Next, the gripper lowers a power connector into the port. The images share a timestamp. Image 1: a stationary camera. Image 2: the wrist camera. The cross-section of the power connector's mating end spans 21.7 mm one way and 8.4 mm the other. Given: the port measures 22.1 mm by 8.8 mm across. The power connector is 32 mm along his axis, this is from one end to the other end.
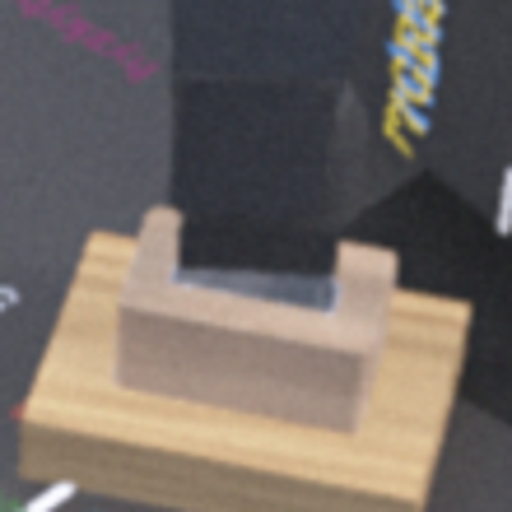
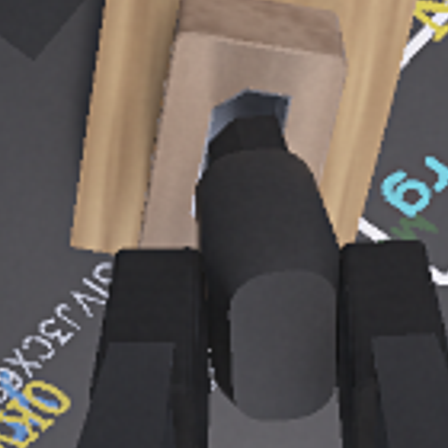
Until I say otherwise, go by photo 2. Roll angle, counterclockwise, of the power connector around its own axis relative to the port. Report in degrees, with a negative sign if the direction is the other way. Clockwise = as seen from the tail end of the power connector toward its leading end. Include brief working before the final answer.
Across its leading end, its midline runs from x=210, y=196 to x=277, y=190
Matched to the port, that would run from x=210, y=190 to x=277, y=196
So it's rolled about 12° counterclockwise
So: 12
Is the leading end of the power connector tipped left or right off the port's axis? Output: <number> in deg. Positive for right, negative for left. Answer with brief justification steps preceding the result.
Leading end at x=244, y=193
30 mm back along its center line: x=281, y=340
If it were straight, that would be at x=242, y=344
The difference has a component of 39.4 px right
At about 9.95 px/mm, that's 39.4 / 9.95 = 4.0 mm
Its tail end leans asin(4.0 / 30) = 8° that way, so its leading end points left
So: -8
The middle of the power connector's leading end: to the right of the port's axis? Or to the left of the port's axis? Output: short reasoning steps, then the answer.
Leading end at x=244, y=193, port at x=238, y=168
Gap along the axis ≈ 5.2 mm
Pushed straight in, it lands at x=244, y=172
Its miss has a component of 6.3 px right
Scale that way ≈ 7.85 px/mm
Offset = 6.3 / 7.85 = 0.8 mm
So: right
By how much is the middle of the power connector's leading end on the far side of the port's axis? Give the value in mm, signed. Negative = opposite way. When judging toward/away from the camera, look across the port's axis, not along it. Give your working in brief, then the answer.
Photo 2: leading end at x=244, y=193, port at x=238, y=168
Photo 1: leading end at x=255, y=251, port at x=258, y=276
Let g be the gap along the axis, d the offset away from photo 2's camera, and s the offset to the right in photo 2
s ≈ 0.8 mm
In photo 2 it looks 3.2 mm out along the axis: 0.5 g + 0.87 d = 3.2
In photo 1 it looks 3.4 mm out along the axis: 0.76 g - 0.02 d - 0.65 s = 3.4
Solving: g = 5.2 mm, d = 0.7 mm
So: 0.7
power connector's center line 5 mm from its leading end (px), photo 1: x=258, y=226
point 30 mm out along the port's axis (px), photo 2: x=235, y=308
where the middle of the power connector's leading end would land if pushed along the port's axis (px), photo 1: x=253, y=280
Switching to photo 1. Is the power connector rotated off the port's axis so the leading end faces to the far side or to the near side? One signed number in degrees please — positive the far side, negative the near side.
8
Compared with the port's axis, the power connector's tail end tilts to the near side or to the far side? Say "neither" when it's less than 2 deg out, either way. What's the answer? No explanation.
near side
